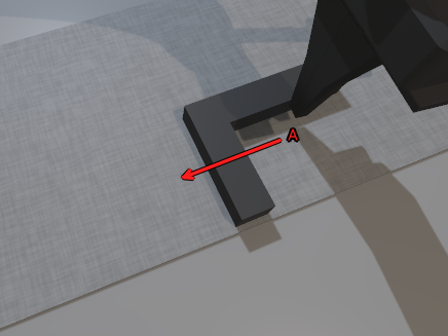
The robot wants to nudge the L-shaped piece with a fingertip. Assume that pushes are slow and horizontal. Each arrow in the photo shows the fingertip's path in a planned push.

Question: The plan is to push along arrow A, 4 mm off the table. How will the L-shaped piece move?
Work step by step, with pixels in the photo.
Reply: The push goes from (279, 140) to (183, 177).
In the photo, it goes mostly left.
The center of mass is at (254, 123). Projected to the push's height, it's at (251, 127).
The push's line passes below the center of mass.
Pushing left, below the center of mass, turns it clockwise.
Answer: It slides, and turns clockwise by about 10° (seen from above).
